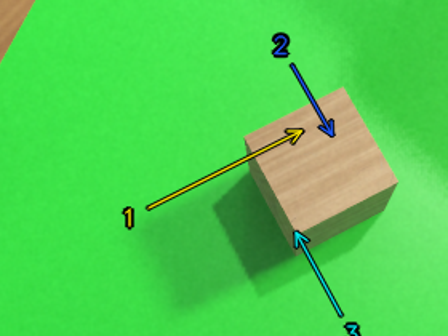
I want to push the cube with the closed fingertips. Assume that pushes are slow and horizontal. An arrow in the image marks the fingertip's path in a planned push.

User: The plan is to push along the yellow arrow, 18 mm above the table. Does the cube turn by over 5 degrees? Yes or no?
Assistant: Yes
